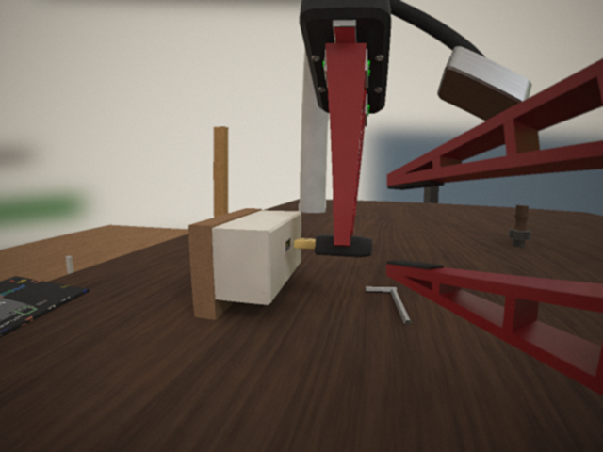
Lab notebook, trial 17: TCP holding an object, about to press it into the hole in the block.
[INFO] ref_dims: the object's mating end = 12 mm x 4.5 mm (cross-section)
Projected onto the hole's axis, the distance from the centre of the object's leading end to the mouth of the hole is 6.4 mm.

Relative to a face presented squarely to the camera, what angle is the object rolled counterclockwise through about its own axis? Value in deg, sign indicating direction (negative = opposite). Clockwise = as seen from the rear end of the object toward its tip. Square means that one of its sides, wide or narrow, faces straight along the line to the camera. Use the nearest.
6
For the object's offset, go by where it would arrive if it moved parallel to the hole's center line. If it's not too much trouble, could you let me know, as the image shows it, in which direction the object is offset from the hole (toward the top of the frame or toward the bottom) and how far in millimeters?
Toward the top of the frame, 1.2 mm
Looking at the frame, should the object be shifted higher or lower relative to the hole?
Lower
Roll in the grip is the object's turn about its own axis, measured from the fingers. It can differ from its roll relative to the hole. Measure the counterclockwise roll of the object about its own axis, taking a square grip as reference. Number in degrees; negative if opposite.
16
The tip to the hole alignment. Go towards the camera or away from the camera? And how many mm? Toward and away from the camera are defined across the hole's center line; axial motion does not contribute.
Unclear from this view: probably between 3.0 mm away and 15.0 mm away. A closer look or another angle would help.
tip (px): (297, 243)
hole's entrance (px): (288, 244)
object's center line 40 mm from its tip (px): (369, 247)
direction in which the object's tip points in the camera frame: [-0.96, -0.05, 0.26]
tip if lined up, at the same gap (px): (299, 245)
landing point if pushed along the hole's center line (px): (285, 242)
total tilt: 5 degrees
